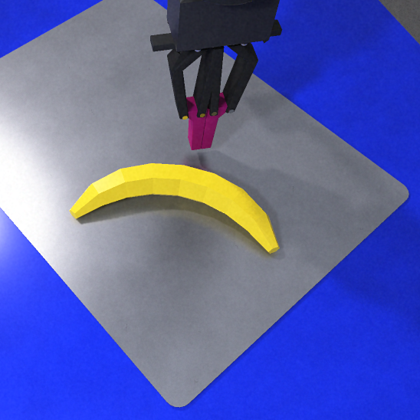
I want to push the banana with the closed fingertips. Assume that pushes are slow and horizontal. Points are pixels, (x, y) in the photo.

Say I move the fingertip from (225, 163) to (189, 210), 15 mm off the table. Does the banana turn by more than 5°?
Yes.
